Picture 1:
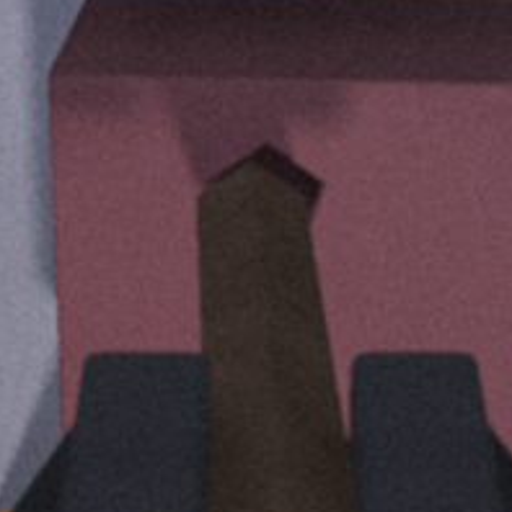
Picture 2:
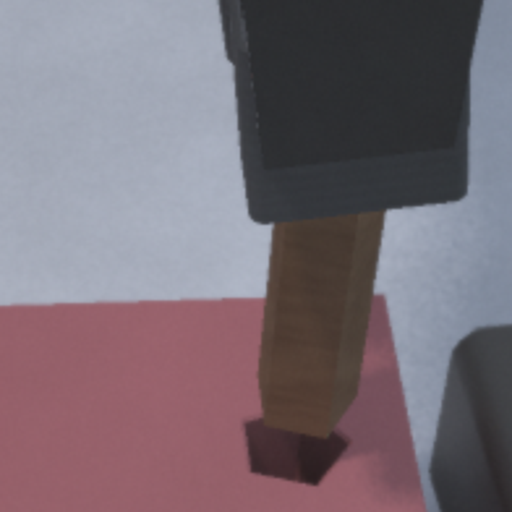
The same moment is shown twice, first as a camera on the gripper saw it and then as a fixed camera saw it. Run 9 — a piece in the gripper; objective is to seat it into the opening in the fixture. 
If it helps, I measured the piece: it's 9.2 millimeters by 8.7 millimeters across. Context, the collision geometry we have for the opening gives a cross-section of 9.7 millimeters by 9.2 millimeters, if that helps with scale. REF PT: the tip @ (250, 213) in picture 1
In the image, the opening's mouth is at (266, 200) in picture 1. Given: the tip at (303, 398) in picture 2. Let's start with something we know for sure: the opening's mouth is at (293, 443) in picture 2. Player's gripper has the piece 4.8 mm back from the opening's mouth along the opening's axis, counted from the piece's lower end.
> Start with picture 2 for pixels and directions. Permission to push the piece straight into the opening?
No. Tilt the piece's back end 5° further from the camera, pivoting on its tip. Move the piece 1.3 mm nearer to the camera. Then slide it straight in.
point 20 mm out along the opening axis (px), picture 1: (255, 296)
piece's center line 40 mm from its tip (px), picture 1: (275, 456)
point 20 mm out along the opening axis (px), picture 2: (312, 288)
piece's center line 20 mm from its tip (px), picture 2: (322, 253)
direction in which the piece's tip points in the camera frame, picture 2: [-0.03, 0.56, 0.83]
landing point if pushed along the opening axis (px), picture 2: (299, 433)
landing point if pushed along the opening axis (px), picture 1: (253, 192)
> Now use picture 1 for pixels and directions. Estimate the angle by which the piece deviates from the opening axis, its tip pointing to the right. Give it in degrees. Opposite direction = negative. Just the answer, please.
-5
